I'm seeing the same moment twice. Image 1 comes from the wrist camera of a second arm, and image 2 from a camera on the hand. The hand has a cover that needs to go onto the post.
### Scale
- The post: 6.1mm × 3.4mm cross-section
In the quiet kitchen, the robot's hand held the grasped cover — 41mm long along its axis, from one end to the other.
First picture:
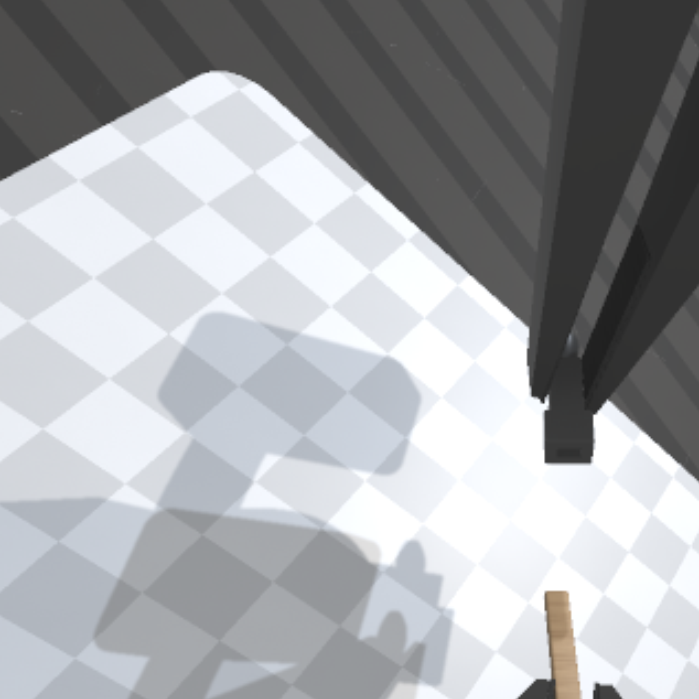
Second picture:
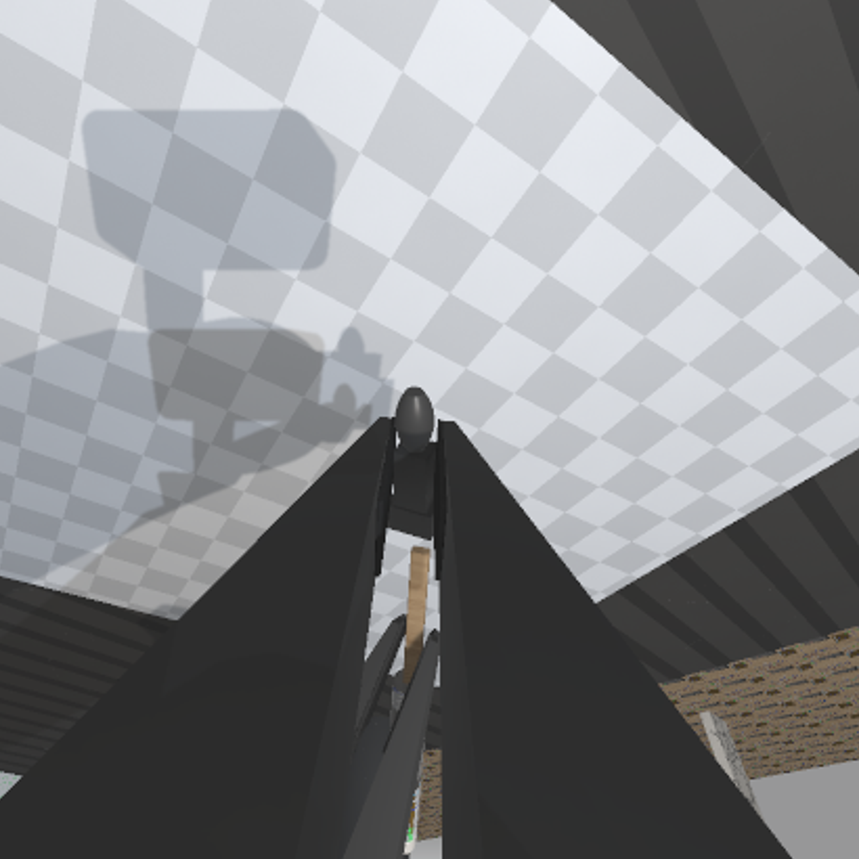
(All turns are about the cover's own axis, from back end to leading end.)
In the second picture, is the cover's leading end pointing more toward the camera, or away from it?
away
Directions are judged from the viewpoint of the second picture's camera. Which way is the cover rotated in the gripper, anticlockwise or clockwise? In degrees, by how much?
19° clockwise
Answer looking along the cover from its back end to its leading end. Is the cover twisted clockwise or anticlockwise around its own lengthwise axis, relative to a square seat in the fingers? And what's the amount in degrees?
19° clockwise
